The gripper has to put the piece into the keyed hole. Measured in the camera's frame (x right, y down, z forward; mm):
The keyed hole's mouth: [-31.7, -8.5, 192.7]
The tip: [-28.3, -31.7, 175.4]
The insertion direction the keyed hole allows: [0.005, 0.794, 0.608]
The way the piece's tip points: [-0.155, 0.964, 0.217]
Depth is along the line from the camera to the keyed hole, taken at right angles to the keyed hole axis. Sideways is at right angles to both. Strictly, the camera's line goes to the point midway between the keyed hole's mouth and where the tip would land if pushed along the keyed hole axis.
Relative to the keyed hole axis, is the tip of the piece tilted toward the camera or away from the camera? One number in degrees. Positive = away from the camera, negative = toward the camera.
-23
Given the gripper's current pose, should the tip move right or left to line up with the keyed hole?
Left
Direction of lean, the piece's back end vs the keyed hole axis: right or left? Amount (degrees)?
Right, 14°
